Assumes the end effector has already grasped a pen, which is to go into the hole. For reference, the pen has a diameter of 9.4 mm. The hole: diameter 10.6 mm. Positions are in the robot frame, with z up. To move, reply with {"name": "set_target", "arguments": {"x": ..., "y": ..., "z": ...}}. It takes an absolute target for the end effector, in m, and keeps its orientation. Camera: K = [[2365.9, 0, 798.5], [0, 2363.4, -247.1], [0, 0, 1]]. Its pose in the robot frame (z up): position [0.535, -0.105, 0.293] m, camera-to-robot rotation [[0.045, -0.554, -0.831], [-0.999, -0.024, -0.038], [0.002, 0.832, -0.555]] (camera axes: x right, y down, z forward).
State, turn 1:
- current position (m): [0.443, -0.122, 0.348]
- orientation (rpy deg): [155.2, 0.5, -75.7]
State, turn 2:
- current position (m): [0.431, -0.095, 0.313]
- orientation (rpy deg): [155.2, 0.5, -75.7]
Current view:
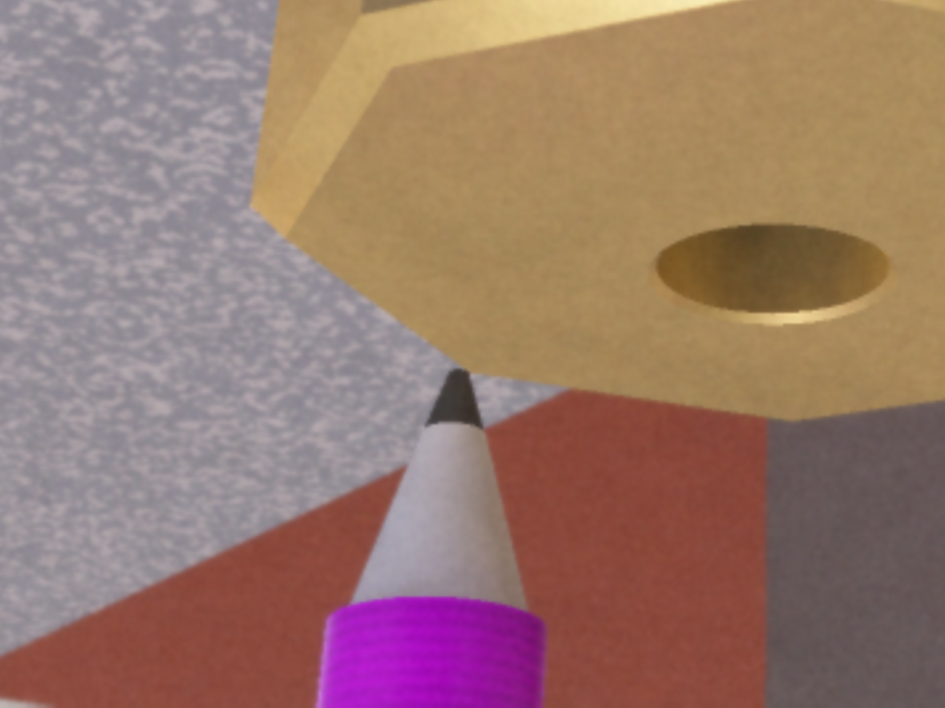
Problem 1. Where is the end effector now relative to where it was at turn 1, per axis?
[-0.012, 0.027, -0.035]
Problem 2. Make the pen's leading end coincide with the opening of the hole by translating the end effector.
{"name": "set_target", "arguments": {"x": 0.435, "y": -0.109, "z": 0.310}}
